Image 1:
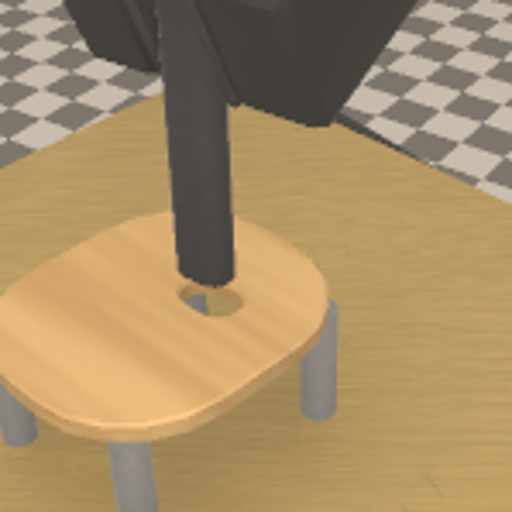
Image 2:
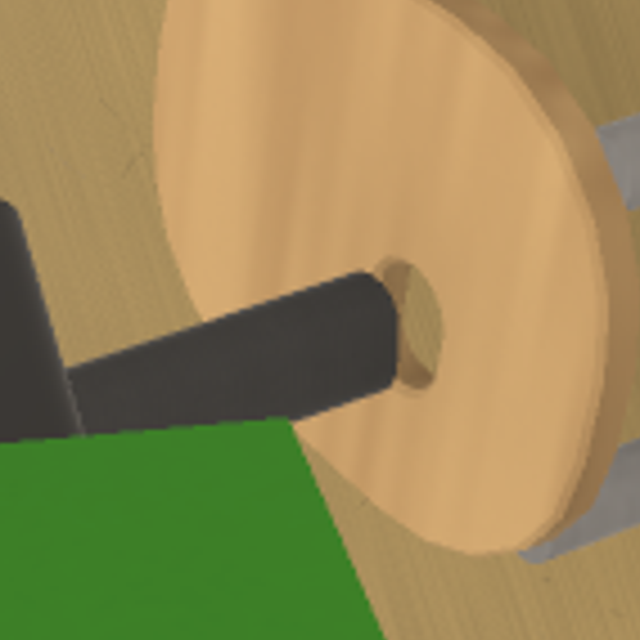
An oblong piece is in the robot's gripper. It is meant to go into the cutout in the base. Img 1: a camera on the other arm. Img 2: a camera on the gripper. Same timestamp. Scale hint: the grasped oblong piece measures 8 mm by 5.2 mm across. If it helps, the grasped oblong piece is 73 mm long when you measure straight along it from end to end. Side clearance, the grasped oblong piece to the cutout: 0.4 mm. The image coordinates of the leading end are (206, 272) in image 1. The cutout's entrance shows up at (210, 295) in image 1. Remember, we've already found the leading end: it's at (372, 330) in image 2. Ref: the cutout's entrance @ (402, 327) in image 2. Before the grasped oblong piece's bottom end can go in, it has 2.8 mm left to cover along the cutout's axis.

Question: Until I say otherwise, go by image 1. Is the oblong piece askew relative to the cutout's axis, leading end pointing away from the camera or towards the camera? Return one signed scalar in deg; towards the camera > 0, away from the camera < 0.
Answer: 0
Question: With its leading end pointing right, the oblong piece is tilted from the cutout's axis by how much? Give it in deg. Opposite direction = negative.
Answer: 0
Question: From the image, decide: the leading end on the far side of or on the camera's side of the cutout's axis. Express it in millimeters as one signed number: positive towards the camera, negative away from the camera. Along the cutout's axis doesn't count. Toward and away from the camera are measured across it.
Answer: -1.2
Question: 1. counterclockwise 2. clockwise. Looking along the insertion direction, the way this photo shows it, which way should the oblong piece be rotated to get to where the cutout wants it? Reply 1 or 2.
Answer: 2
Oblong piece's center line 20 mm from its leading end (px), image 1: (197, 136)
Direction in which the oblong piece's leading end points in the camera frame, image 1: [0.02, 0.78, 0.62]
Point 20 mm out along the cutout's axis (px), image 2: (128, 422)
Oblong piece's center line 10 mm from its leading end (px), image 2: (236, 377)
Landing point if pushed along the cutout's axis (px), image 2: (410, 317)
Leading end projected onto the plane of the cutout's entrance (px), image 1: (207, 290)
